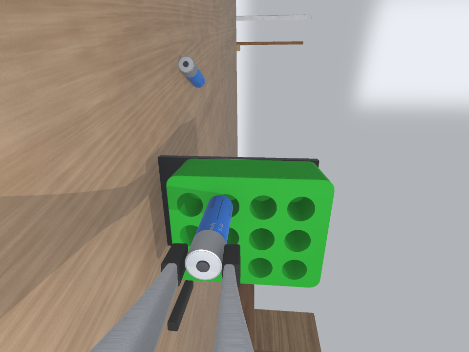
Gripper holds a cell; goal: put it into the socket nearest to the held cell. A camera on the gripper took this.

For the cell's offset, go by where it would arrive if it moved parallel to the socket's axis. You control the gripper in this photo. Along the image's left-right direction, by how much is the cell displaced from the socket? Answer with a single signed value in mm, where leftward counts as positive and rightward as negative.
+4.6 mm
